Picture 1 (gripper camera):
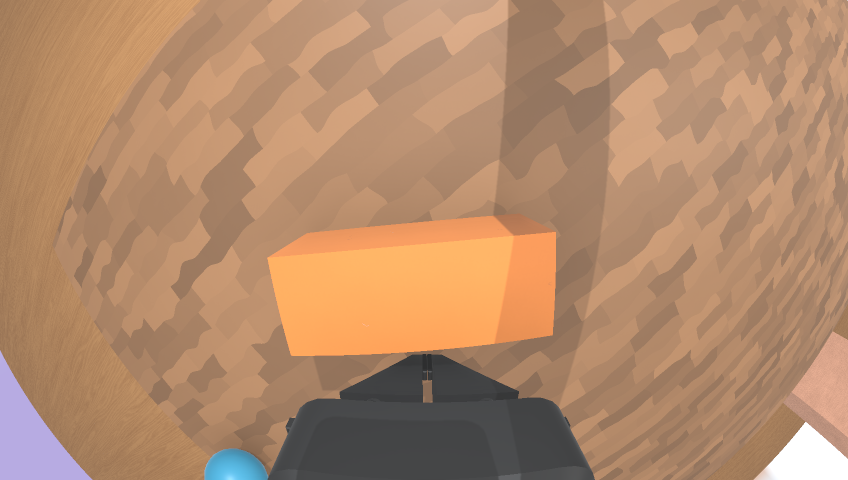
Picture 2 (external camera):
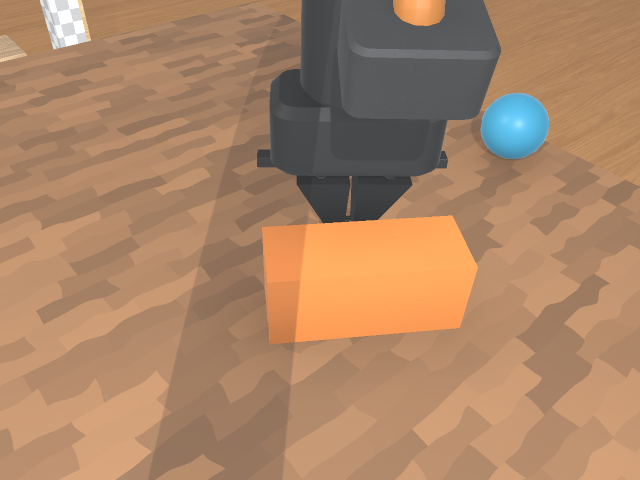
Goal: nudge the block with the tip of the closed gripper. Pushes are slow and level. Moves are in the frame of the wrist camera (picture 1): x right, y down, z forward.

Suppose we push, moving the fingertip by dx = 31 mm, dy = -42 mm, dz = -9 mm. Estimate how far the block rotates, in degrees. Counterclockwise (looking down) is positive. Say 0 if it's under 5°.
20

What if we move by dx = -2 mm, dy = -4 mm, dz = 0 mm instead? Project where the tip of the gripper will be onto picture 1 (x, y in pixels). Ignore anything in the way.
(423, 349)

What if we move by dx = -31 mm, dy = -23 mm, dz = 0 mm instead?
(359, 310)

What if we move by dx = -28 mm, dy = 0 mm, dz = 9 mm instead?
(371, 351)

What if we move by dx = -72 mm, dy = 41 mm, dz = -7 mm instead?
(287, 426)
